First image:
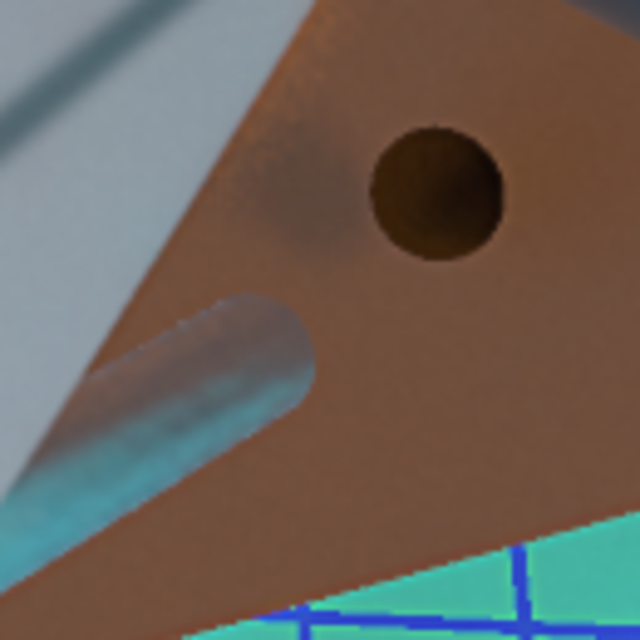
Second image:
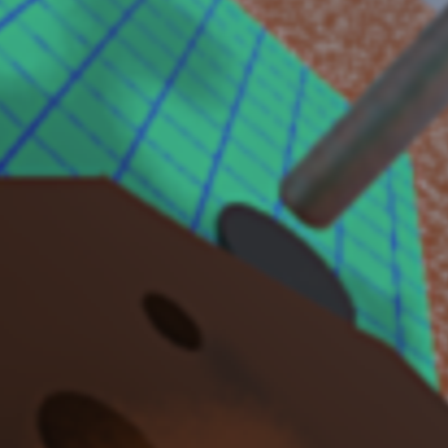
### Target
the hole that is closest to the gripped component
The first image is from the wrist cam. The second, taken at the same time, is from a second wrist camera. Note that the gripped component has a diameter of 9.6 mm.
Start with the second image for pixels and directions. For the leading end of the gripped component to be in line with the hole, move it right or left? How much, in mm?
2 mm left

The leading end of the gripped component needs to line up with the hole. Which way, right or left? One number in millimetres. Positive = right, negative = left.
-2

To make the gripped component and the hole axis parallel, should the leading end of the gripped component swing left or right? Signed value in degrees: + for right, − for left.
0.7

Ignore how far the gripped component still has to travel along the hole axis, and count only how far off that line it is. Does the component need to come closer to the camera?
Yes.

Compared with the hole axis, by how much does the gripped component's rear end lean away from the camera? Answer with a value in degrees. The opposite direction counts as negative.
-0.7
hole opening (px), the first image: (436, 194)
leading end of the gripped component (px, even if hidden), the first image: (260, 353)
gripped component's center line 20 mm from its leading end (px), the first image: (122, 434)
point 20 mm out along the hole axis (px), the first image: (319, 266)
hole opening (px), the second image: (172, 321)
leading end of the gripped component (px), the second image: (299, 209)
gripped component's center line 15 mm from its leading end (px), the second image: (369, 136)
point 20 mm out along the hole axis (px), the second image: (259, 229)
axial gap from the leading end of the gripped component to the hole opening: 24 mm
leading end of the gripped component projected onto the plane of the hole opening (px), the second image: (196, 318)
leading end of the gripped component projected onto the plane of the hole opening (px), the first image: (402, 262)
